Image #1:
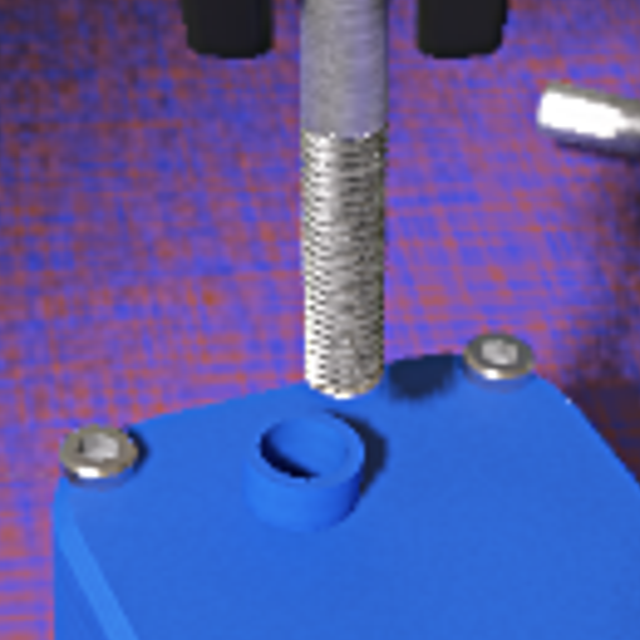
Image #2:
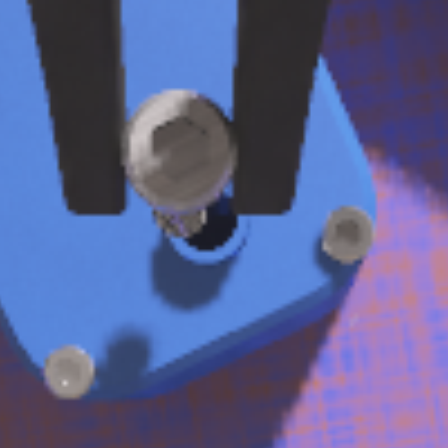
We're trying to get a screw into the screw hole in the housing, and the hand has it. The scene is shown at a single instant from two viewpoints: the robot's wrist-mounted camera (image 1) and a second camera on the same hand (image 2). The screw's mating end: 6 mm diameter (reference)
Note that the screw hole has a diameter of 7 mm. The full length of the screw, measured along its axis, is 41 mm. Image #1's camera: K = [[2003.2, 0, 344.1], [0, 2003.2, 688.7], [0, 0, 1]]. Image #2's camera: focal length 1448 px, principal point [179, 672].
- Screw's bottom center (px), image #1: [344, 374]
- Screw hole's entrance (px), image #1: [303, 448]
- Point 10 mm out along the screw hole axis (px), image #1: [313, 346]
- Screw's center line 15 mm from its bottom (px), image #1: [344, 203]
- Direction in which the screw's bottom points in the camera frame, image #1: [0.00, 0.67, 0.74]
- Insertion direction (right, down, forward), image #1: [-0.09, 0.67, 0.74]
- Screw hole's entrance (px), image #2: [206, 219]
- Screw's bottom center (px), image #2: [179, 210]
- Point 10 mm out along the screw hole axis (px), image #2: [200, 208]
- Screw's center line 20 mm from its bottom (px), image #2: [179, 184]
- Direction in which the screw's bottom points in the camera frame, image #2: [0.00, -0.19, 0.98]
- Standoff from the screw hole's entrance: 7.7 mm
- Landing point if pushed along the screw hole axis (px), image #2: [185, 218]
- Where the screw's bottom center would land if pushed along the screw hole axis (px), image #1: [335, 452]
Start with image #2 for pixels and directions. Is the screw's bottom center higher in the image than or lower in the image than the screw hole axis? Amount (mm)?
0.2 mm higher
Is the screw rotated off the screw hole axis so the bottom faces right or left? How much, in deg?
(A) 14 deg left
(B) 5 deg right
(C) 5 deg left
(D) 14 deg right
C
